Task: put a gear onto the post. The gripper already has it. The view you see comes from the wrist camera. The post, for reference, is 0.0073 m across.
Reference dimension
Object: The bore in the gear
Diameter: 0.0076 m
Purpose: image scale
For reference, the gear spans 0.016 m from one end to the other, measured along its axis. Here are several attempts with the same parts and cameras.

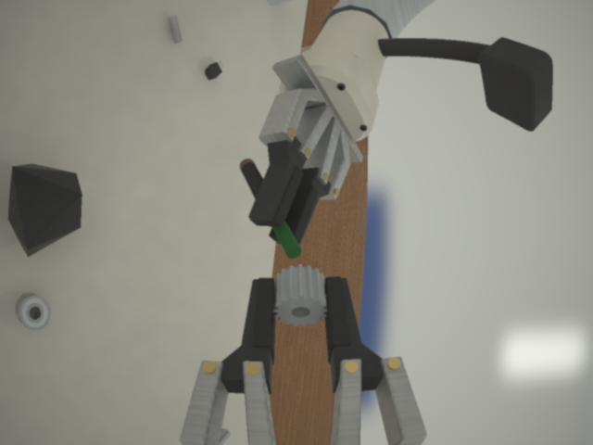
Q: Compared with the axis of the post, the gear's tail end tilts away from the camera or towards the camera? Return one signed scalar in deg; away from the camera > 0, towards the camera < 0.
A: -7
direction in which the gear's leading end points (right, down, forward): [-0.01, -0.64, 0.77]

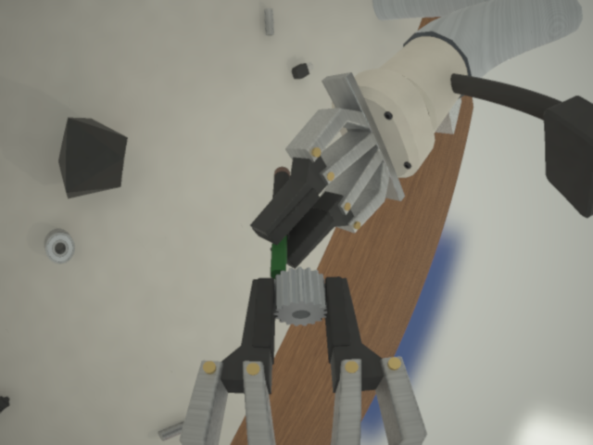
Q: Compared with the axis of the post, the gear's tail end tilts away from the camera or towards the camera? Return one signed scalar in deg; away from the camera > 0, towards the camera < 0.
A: +6
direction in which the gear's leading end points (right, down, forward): [-0.04, -0.71, 0.70]

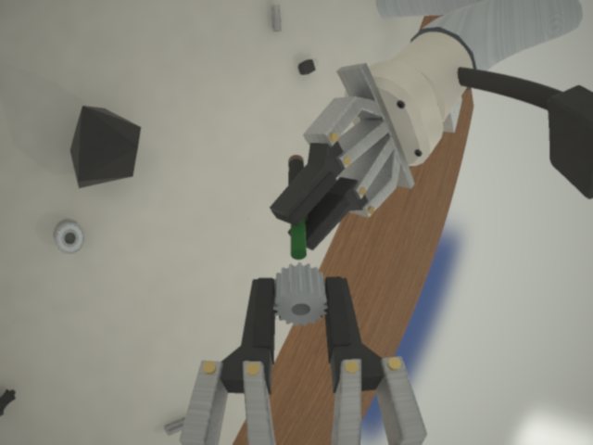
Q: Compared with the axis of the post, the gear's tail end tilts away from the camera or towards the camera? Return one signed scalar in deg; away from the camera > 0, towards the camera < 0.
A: -6
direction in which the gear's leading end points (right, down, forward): [-0.03, -0.56, 0.83]

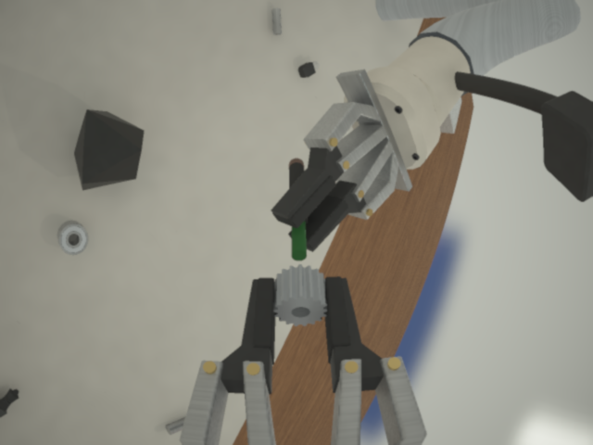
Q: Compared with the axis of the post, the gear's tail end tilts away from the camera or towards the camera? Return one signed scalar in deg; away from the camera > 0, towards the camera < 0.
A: 0
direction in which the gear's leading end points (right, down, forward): [-0.01, -0.64, 0.77]

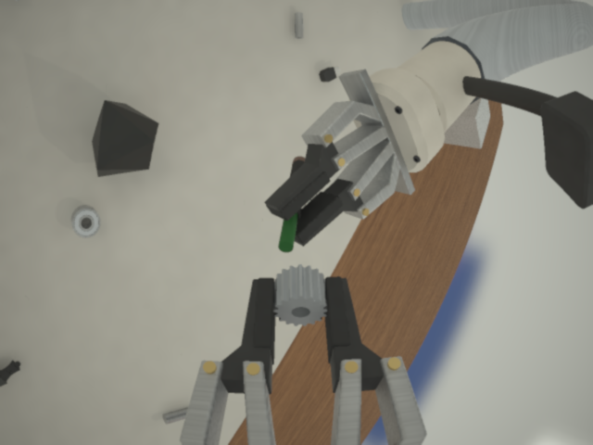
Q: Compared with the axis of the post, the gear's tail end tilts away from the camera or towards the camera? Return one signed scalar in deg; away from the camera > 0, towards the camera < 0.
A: +1
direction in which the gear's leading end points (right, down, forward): [-0.01, -0.64, 0.77]

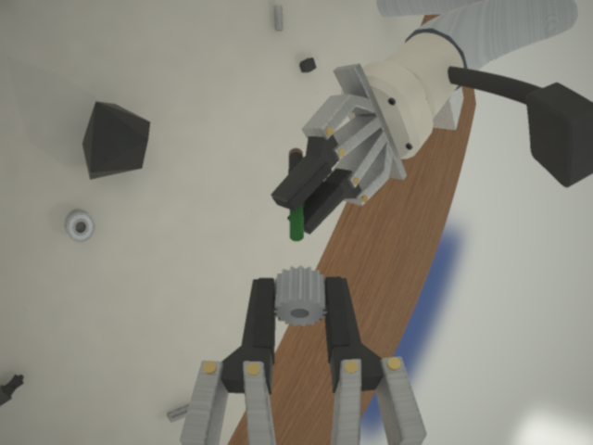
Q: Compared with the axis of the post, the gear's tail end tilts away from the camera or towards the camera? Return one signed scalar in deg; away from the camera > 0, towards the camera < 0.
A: +2
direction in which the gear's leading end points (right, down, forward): [0.02, -0.68, 0.73]
